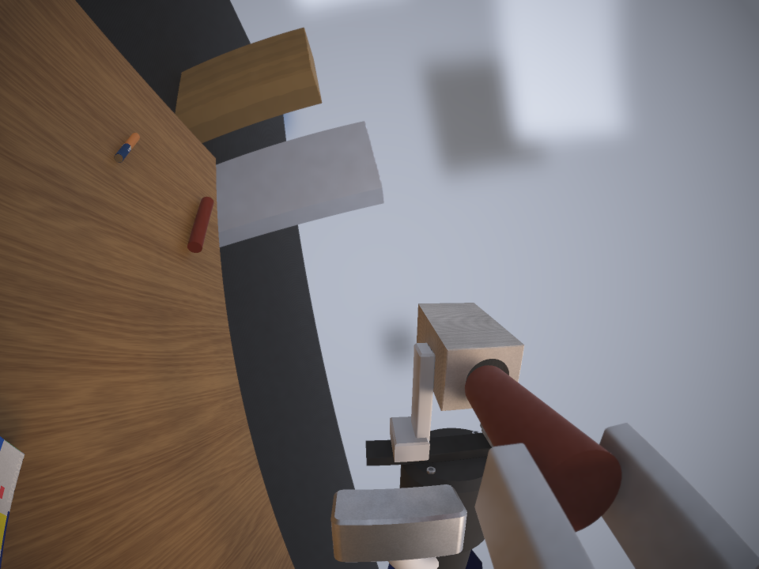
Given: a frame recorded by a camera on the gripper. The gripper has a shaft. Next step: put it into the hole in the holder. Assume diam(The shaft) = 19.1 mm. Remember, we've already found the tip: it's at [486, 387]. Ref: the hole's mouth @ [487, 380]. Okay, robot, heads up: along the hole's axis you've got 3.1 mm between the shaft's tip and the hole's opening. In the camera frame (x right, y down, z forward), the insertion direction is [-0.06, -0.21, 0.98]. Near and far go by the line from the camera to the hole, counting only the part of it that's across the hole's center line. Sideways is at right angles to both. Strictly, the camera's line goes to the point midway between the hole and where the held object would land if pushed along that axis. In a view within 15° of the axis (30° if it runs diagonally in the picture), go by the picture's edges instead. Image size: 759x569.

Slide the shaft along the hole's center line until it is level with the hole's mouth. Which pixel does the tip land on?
[484, 383]

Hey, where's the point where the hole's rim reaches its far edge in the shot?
[498, 394]

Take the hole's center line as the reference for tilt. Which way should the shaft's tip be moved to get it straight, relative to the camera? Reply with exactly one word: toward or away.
toward

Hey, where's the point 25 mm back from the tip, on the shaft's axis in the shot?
[501, 404]

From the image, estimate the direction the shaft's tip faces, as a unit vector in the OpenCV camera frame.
[0.10, 0.05, 0.99]

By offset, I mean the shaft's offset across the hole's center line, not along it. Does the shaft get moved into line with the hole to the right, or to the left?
right
